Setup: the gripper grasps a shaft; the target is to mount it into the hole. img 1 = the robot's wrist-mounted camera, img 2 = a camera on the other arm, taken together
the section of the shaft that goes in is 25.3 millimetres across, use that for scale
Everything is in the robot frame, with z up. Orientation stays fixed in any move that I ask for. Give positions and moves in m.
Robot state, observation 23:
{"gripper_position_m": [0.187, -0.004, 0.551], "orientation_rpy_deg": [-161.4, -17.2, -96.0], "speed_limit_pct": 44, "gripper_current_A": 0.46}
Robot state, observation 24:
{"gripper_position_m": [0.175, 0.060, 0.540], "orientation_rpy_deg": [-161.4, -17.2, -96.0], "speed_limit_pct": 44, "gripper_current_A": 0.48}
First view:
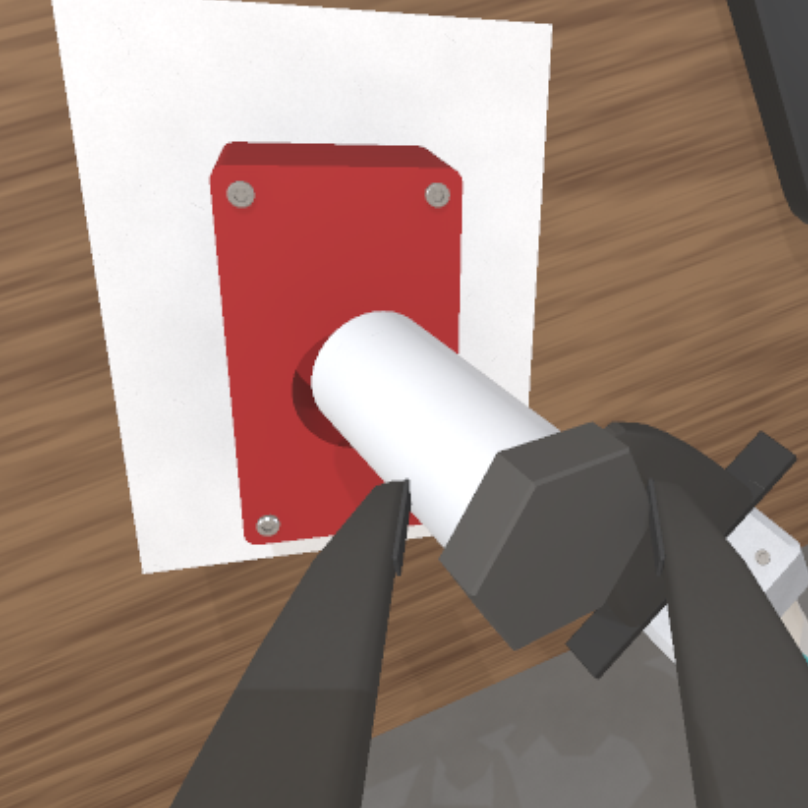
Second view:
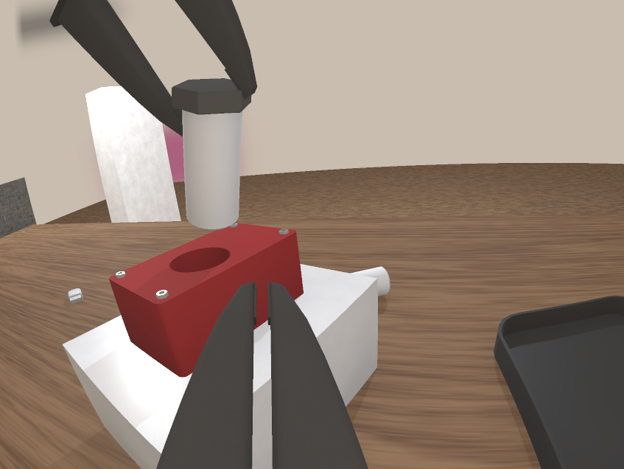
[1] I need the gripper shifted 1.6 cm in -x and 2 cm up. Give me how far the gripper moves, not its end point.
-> [-0.016, 0.000, 0.020]
